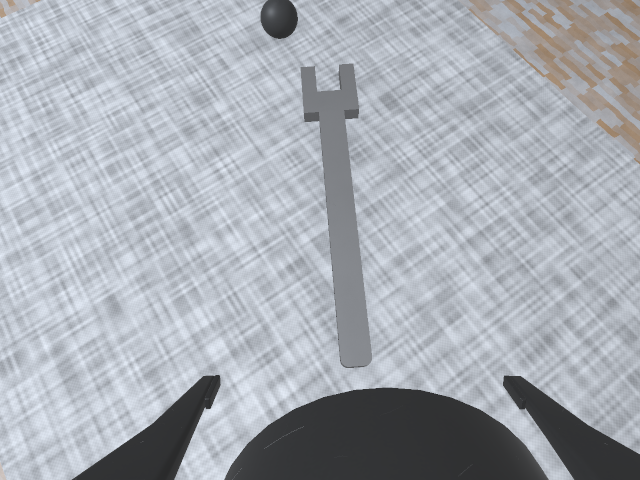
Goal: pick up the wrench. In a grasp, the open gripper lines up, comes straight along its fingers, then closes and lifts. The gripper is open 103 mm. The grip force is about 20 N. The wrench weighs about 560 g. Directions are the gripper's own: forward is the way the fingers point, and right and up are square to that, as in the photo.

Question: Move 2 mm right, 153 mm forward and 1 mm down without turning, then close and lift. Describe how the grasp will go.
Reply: It swings in the fingers, since they grip too far from its center of mass.

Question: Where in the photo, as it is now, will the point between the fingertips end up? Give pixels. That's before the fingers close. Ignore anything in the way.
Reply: [346, 259]

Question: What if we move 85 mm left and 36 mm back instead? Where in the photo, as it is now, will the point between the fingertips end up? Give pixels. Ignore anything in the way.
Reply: [74, 449]

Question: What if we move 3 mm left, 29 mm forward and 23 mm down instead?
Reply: [349, 388]

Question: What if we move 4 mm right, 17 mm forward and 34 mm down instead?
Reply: [365, 427]

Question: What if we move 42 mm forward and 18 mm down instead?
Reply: [353, 362]

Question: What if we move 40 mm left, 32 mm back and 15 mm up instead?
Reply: [227, 397]

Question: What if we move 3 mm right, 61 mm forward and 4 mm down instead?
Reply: [357, 317]

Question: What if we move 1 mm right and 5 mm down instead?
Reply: [363, 391]
